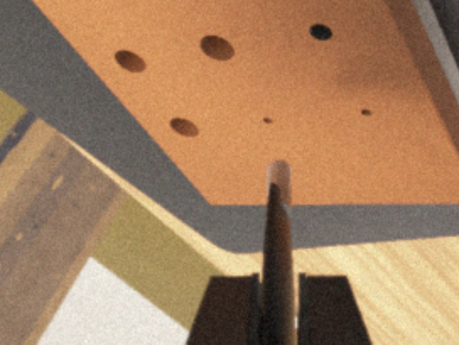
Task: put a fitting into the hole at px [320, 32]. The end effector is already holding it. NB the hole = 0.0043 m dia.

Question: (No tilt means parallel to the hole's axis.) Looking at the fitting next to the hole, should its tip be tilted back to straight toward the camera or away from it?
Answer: Its tip should be tilted back toward the camera.

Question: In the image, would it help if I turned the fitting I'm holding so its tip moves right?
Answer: Yes

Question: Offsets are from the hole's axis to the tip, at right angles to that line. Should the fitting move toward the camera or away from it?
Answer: toward

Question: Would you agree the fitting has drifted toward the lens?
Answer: No
